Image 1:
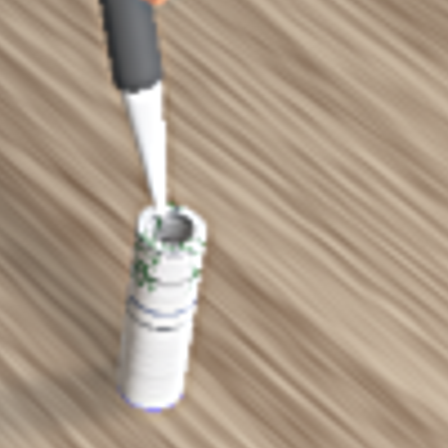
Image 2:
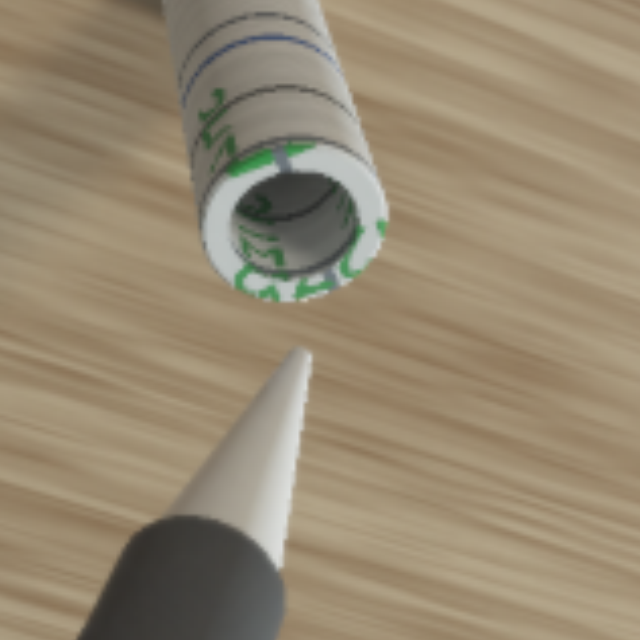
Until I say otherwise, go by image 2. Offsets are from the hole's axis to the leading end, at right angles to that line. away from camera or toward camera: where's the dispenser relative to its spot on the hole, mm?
away from camera, 7 mm
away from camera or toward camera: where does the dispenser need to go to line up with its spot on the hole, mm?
toward camera, 7 mm
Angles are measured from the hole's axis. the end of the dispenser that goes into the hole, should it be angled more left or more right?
left
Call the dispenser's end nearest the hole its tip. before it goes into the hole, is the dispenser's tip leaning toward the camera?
no
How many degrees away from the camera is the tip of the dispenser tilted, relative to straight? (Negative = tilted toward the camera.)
13°
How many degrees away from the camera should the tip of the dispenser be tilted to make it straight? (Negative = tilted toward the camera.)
-13°
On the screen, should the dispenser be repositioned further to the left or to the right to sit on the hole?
It should be repositioned further to the right.
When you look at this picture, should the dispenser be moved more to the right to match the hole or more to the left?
right
